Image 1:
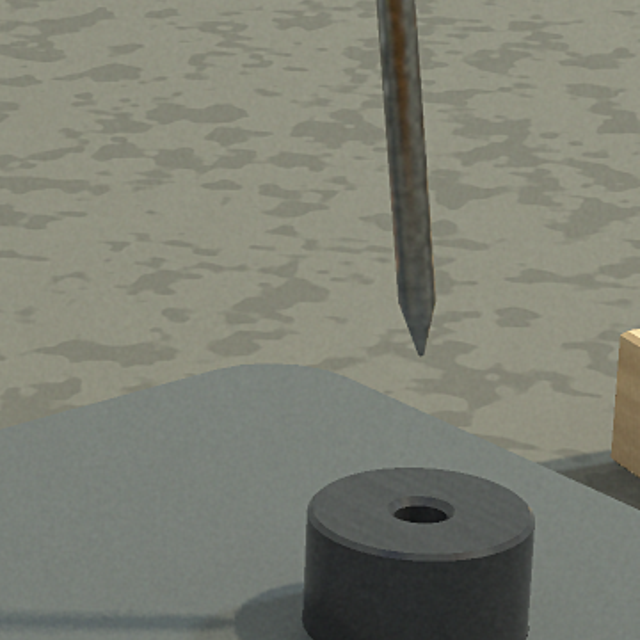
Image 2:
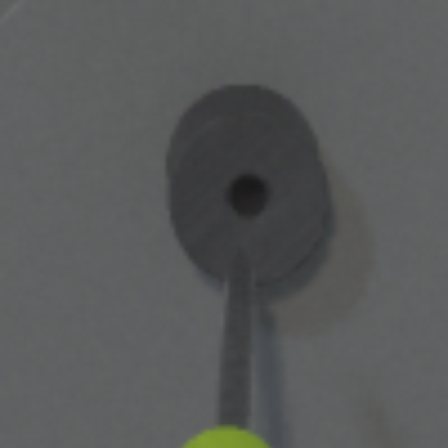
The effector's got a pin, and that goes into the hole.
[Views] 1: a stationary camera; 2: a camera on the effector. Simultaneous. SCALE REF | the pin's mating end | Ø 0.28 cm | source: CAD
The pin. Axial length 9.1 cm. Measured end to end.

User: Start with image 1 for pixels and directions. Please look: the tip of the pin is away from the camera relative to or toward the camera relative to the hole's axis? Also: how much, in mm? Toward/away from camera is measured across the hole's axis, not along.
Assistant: 2 mm away

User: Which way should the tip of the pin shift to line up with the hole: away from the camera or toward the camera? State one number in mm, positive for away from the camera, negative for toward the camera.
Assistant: -2

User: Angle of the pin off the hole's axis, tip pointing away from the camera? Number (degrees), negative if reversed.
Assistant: -5

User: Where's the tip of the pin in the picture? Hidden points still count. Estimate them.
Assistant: (421,355)

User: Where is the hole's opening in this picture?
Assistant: (420,509)

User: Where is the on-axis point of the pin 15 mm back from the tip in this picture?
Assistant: (406,156)

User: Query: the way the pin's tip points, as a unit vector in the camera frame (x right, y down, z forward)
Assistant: [0.12, 0.95, 0.30]

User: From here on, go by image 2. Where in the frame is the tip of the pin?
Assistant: (241,251)

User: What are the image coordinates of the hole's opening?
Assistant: (249,199)

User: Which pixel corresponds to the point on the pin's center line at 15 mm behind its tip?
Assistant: (236,340)

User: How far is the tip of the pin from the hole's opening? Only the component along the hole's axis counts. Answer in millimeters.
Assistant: 12 mm

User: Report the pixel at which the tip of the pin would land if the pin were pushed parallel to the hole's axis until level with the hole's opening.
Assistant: (234,205)

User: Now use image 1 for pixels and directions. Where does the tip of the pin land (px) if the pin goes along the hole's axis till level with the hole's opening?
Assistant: (413,501)
